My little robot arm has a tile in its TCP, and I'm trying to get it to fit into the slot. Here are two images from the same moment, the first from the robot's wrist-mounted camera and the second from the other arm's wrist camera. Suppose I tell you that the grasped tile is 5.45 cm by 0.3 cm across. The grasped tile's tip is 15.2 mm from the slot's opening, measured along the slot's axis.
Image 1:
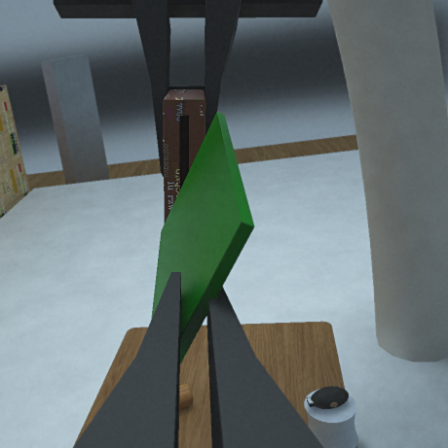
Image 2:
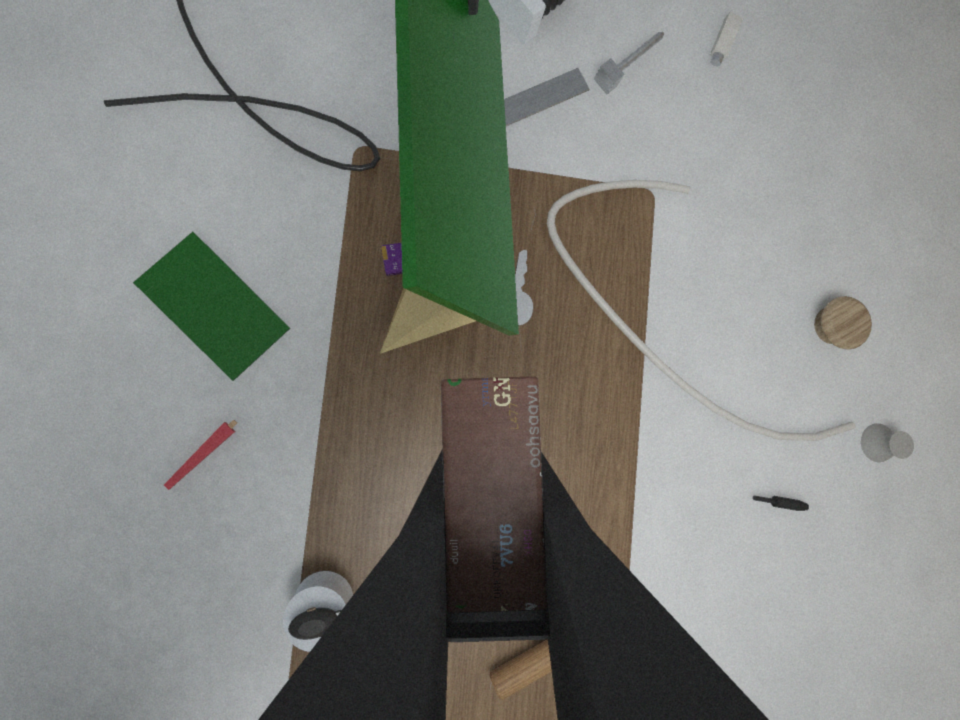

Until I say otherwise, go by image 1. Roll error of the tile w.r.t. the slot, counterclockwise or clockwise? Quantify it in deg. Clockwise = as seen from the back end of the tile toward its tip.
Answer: clockwise, 24°

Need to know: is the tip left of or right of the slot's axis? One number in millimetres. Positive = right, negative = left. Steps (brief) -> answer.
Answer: Tip at (191, 175), slot at (184, 180)
Gap along the axis ≈ 15.2 mm
Pushed straight in, it lands at (191, 166)
Its miss has a component of 7.4 px right
Scale that way ≈ 2.36 px/mm
Offset = 7.4 / 2.36 = 3.1 mm
So: 3.1

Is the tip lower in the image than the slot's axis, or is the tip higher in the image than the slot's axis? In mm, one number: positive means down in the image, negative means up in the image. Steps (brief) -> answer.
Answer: Tip at (191, 175), slot at (184, 180)
Gap along the axis ≈ 15.2 mm
Pushed straight in, it lands at (191, 166)
Its miss has a component of 14.7 px up in the image
Scale that way ≈ 2.28 px/mm
Offset = 14.7 / 2.28 = 6.4 mm
So: -6.4

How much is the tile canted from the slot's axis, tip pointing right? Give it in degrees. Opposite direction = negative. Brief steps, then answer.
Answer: Tip at (191, 175)
50 mm back along its center line: (192, 231)
If it were straight, that would be at (189, 216)
The difference has a component of 3.1 px right
At about 3.29 px/mm, that's 3.1 / 3.29 = 0.9 mm
Its back end leans asin(0.9 / 50) = 1° that way, so its tip points left
So: -1

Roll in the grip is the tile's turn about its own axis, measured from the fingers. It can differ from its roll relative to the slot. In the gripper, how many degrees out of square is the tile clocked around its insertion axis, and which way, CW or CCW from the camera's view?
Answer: 24° CW

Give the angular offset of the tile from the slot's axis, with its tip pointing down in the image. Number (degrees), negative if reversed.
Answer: -5
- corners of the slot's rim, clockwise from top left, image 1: (179, 115), (188, 115), (188, 241), (180, 241)
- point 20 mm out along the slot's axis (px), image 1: (182, 194)
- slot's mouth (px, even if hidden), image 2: (487, 381)
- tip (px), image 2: (472, 315)
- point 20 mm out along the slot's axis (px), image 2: (485, 299)
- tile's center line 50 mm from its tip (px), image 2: (462, 118)
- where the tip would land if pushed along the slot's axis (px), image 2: (474, 381)
